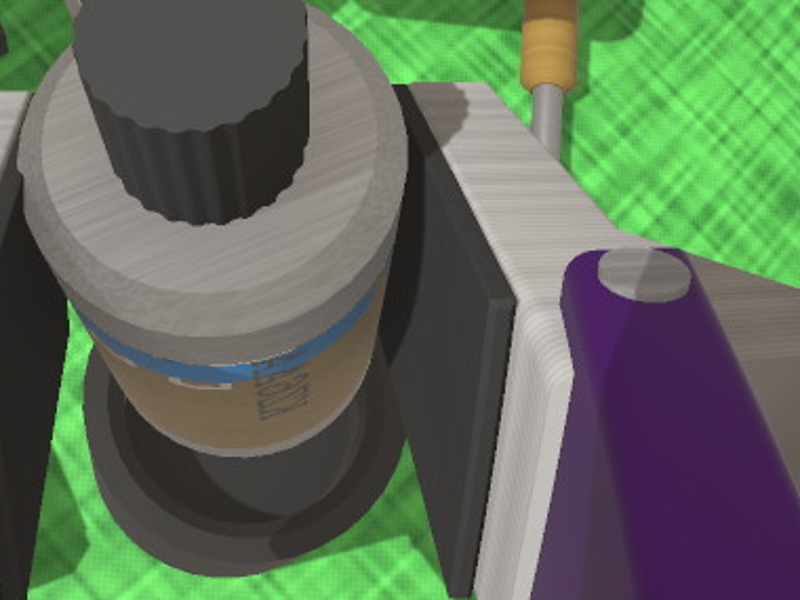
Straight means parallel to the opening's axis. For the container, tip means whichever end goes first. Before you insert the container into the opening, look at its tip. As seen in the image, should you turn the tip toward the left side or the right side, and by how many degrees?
The left side, 8.3 degrees

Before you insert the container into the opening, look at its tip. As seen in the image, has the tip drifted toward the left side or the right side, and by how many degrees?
The right side, 8.3 degrees

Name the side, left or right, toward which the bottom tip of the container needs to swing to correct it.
left

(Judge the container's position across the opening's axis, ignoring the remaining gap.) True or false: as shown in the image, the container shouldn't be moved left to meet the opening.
True

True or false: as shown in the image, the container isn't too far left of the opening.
False

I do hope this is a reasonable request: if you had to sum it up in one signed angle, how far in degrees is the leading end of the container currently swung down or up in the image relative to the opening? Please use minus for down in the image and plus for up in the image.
-2.0°

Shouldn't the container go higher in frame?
Yes

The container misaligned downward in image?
Yes
